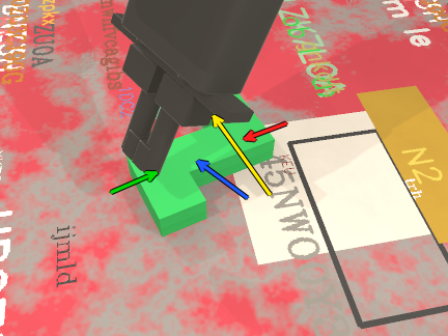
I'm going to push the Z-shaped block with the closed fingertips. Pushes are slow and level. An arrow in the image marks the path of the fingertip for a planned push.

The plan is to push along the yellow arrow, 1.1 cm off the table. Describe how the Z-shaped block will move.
It slides, and turns counterclockwise by about 50° (seen from above).
